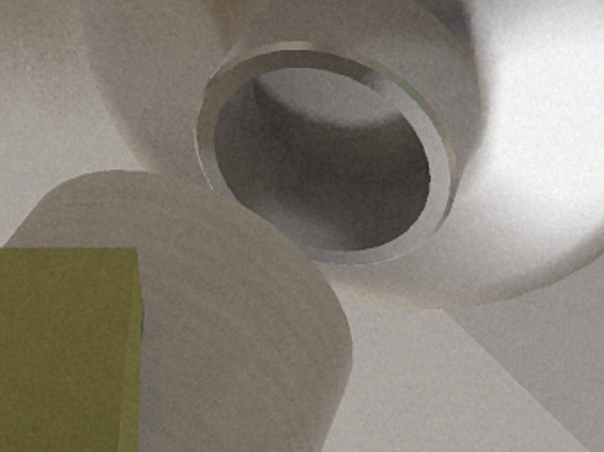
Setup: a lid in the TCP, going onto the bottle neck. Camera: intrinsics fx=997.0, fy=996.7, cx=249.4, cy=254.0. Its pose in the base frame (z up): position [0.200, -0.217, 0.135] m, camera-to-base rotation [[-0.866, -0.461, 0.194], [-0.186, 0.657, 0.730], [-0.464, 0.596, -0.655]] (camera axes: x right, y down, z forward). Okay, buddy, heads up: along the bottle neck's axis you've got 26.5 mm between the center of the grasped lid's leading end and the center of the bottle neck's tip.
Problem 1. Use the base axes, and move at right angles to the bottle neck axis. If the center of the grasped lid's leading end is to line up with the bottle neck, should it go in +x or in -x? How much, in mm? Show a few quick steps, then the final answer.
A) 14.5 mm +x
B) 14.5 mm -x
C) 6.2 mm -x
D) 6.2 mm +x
Move right ≈ 5.8 mm, along [-0.98, 0.15, -0.13]
Move away from the camera ≈ -3.6 mm, along [0.15, 0.99, 0.02]
x: 5.8 × -0.98 + -3.6 × 0.15 = -6.2 mm
Answer: C
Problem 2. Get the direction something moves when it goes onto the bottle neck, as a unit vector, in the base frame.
[0.13, 0.00, -0.99]
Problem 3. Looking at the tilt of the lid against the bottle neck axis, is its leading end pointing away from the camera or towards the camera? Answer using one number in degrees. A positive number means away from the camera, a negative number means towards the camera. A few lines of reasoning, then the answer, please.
If it were straight, the lid would be seen about 52° from end-on
It's seen about 53° from end-on
Its back end leans 53 - 52 = 1° away from the camera, so its leading end points towards the camera
Answer: -1
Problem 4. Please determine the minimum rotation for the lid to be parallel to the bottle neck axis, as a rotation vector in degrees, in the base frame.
[0, -1, 0]
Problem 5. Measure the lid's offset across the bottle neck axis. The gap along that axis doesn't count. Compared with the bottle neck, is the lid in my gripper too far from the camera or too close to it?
It's too far from the camera.
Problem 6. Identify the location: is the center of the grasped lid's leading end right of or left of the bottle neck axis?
Left
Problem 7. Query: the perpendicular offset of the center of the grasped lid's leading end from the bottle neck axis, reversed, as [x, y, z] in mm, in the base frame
[-6.2, -2.7, -0.8]
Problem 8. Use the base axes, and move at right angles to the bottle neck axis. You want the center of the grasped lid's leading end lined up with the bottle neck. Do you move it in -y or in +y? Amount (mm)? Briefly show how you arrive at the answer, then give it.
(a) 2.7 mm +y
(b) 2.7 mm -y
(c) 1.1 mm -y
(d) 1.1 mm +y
Move right ≈ 5.8 mm, along [-0.98, 0.15, -0.13]
Move away from the camera ≈ -3.6 mm, along [0.15, 0.99, 0.02]
y: 5.8 × 0.15 + -3.6 × 0.99 = -2.7 mm
Answer: b
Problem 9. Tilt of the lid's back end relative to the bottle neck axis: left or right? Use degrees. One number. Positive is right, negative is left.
-1
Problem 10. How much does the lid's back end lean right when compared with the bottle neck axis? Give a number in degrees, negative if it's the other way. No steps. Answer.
-1
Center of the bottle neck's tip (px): [318, 165]
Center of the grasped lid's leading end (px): [182, 312]
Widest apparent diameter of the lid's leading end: 358 px
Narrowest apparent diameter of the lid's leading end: 219 px
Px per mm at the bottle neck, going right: 8.3
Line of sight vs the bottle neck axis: 41°
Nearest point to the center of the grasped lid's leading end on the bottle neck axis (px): [241, 319]
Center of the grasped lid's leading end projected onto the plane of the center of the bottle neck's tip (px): [266, 163]
